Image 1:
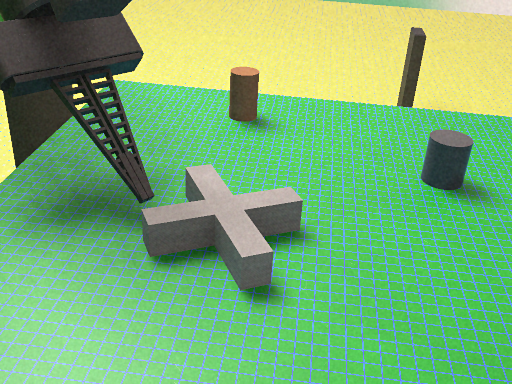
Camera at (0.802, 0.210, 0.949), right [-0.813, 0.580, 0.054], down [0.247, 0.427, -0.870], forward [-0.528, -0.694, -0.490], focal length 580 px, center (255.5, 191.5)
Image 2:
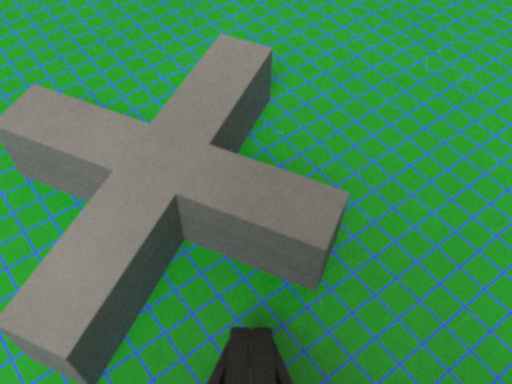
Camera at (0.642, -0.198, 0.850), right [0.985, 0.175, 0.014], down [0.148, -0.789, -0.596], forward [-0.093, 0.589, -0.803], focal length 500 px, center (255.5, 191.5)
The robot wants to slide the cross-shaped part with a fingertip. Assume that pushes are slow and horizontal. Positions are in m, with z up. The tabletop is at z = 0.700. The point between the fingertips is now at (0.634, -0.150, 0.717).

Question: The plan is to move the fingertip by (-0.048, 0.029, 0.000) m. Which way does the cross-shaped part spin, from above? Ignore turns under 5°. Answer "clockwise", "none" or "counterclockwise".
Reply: clockwise

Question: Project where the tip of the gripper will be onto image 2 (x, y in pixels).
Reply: (119, 225)

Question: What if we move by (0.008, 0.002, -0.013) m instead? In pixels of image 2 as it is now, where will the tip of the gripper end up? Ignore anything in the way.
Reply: (277, 353)

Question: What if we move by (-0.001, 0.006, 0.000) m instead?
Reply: (250, 317)

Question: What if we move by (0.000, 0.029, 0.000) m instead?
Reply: (268, 247)
